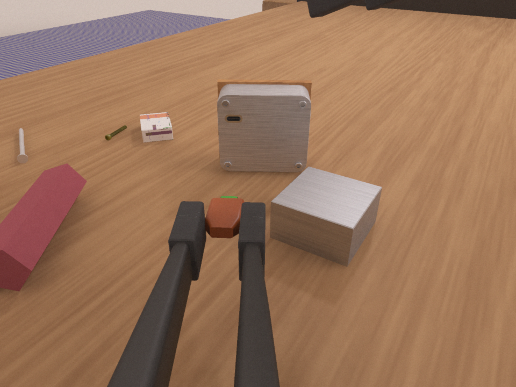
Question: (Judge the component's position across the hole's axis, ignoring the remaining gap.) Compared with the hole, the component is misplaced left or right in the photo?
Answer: Right
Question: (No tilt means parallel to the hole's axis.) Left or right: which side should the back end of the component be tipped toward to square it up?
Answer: Right
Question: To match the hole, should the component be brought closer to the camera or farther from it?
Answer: Closer
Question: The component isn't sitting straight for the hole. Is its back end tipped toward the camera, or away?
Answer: Toward
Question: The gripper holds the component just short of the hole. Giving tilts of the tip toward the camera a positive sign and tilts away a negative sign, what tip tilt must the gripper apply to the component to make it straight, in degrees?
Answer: +7°
